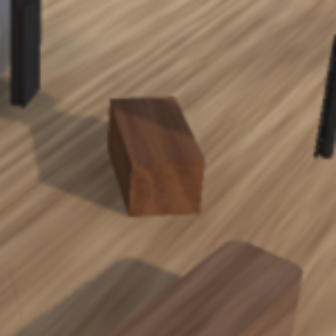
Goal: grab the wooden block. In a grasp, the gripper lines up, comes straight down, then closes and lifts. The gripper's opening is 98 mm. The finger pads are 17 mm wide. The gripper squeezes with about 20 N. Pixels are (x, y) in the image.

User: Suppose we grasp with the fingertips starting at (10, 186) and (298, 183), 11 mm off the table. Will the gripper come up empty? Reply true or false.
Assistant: false
